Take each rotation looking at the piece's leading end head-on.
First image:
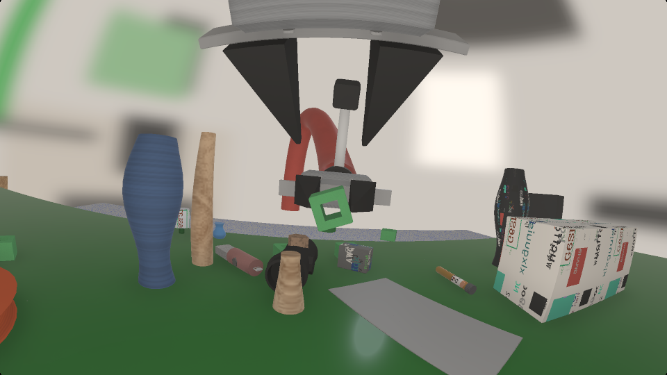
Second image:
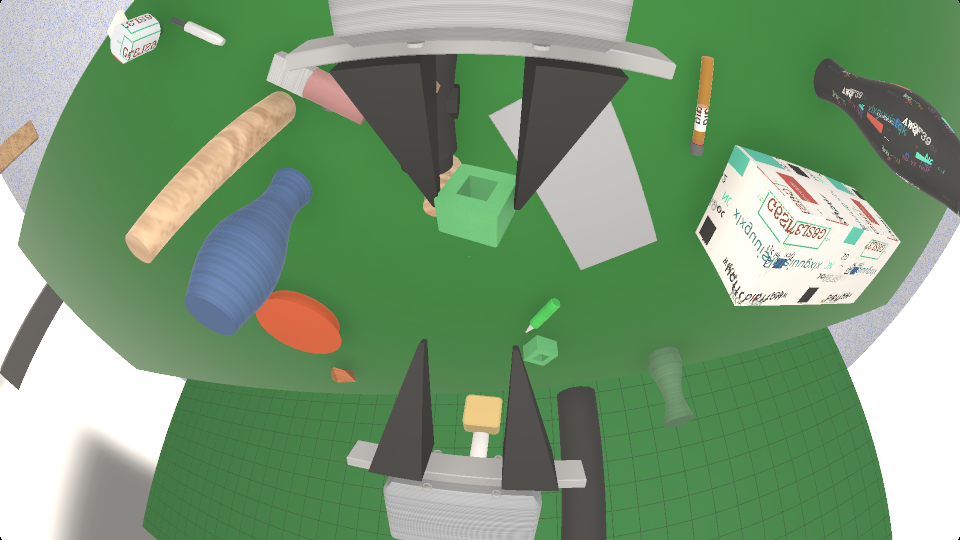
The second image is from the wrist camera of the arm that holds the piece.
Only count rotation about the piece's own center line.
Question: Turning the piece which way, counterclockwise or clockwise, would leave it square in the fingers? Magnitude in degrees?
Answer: 21.2° clockwise
